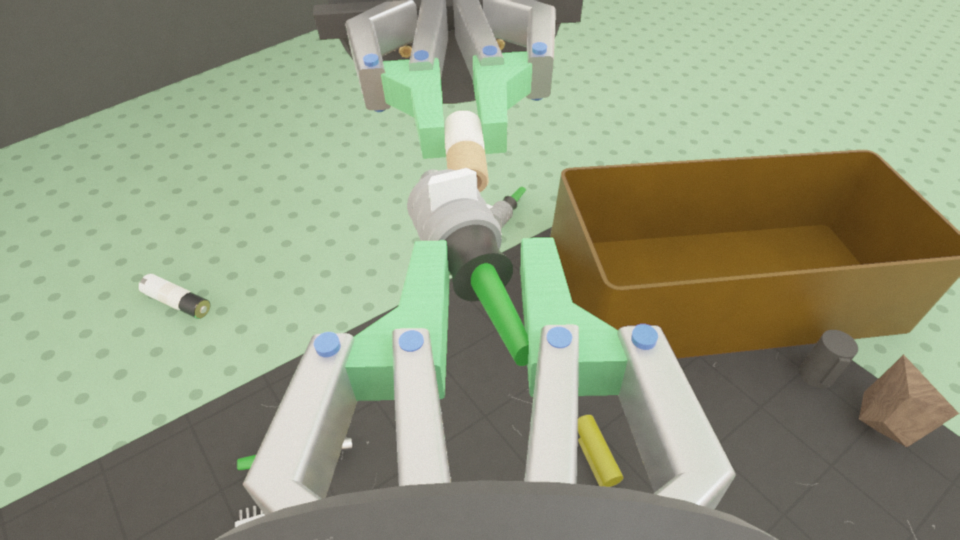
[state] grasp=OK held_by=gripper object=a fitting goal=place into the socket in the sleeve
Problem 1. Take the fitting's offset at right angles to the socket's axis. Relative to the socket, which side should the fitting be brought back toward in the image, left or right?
Right
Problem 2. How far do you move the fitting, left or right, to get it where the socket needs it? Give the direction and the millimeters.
9.8 mm right
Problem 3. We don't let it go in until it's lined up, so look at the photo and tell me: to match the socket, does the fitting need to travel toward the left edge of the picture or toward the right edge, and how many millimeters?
Toward the right edge, 9.8 mm
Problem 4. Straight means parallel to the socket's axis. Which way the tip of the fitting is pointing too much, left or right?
It points too much to the left.
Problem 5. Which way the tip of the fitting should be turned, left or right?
It should be turned to the right.
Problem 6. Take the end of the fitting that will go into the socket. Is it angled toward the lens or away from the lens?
Away from the lens
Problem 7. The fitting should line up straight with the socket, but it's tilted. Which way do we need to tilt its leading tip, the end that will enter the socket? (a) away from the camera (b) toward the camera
b
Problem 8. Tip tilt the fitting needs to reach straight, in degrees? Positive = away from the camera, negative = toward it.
-8°
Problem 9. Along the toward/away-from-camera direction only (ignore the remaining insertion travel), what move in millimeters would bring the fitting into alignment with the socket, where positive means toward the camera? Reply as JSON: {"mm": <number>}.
{"mm": -3.3}
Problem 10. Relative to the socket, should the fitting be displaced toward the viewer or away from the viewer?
Away from the viewer
